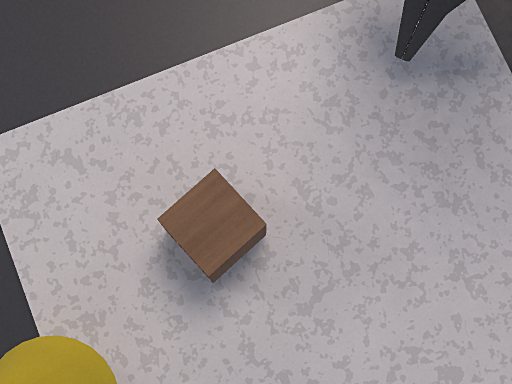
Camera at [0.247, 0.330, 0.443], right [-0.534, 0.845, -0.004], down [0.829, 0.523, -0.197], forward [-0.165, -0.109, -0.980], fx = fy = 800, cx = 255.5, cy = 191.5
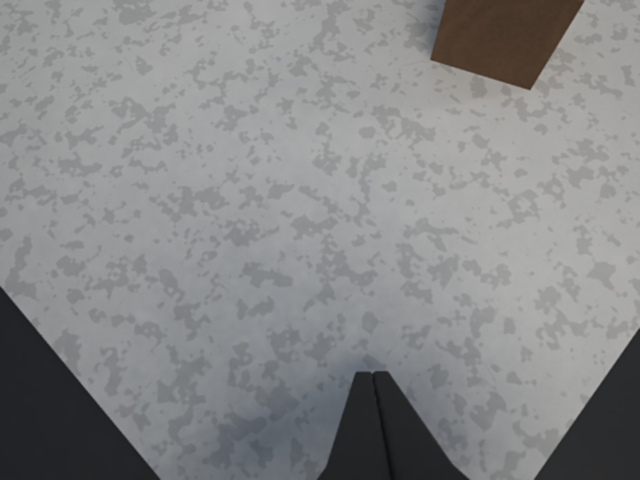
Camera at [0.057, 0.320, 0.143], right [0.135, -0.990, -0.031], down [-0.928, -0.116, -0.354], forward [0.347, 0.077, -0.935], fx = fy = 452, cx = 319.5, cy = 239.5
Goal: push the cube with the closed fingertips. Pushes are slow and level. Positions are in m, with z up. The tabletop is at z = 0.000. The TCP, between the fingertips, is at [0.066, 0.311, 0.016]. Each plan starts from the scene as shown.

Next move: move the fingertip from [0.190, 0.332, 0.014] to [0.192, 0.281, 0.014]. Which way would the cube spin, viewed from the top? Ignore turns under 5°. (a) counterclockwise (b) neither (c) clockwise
a

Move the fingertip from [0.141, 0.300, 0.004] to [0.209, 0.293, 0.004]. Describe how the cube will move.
It slides, and turns clockwise by about 35° (seen from above).

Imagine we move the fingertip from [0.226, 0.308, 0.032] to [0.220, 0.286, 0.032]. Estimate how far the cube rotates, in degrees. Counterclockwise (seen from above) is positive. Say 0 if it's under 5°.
-12

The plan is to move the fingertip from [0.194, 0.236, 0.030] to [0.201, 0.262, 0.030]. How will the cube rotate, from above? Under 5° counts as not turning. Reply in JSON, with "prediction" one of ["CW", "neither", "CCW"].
{"prediction": "neither"}

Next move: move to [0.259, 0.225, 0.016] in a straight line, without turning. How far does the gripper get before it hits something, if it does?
About 0.124 m
